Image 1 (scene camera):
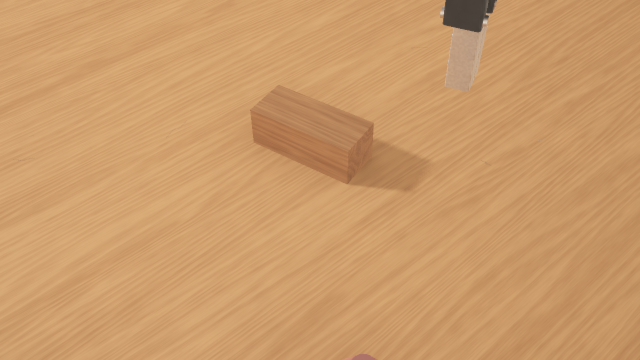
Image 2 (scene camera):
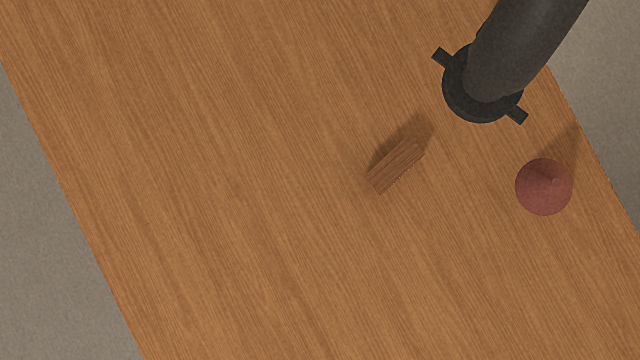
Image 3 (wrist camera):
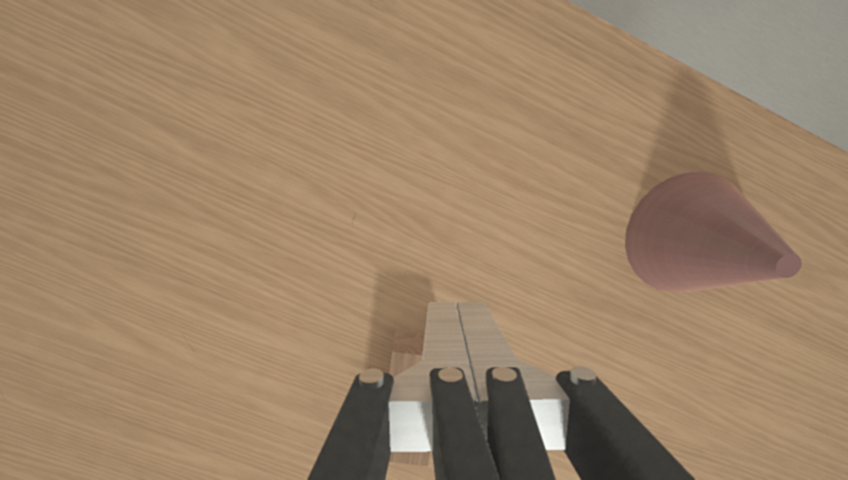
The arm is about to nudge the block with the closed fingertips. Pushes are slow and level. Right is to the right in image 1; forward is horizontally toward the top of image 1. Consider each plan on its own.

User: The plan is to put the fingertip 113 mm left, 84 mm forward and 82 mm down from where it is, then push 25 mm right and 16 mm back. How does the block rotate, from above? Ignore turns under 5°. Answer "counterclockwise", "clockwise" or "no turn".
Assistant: no turn

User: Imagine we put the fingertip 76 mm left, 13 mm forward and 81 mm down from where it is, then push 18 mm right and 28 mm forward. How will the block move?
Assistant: It slides, and turns counterclockwise by about 35° (seen from above).

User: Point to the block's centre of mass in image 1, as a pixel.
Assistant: [311, 133]

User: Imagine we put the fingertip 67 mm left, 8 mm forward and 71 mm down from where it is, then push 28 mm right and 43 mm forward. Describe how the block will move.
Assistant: It slides, and turns counterclockwise by about 55° (seen from above).

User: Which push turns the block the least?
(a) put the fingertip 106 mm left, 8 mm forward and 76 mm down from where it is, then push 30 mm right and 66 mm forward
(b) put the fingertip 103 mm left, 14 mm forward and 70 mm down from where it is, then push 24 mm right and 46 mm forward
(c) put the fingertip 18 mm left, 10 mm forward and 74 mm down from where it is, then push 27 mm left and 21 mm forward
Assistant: (c)

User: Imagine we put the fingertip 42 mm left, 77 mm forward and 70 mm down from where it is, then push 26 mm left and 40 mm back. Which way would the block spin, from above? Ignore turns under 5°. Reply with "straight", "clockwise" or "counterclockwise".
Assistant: clockwise

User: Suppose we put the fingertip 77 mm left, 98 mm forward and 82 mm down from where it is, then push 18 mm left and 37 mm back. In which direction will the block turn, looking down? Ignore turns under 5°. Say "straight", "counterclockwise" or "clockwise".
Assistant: counterclockwise

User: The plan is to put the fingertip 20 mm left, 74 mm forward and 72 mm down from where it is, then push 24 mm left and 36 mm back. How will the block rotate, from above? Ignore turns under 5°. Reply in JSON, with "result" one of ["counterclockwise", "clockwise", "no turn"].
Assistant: {"result": "clockwise"}

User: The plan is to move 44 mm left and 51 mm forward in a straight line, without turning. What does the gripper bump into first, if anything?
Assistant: Nothing

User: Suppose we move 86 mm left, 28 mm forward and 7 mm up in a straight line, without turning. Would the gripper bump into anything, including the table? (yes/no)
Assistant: no

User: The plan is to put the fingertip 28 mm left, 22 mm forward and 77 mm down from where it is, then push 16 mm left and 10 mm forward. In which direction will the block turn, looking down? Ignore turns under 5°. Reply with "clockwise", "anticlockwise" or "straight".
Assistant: straight
